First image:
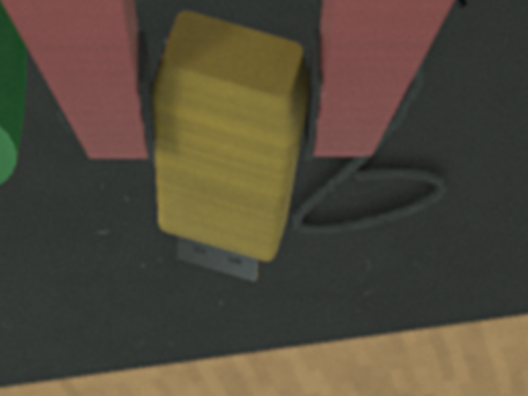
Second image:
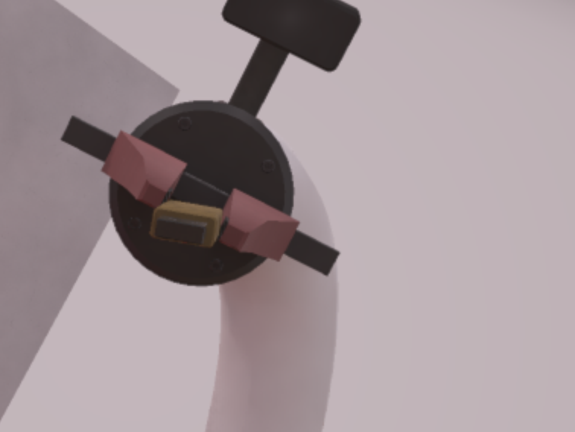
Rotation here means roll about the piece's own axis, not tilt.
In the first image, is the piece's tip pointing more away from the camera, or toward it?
away
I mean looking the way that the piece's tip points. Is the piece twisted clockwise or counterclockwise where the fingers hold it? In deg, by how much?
clockwise, 17°
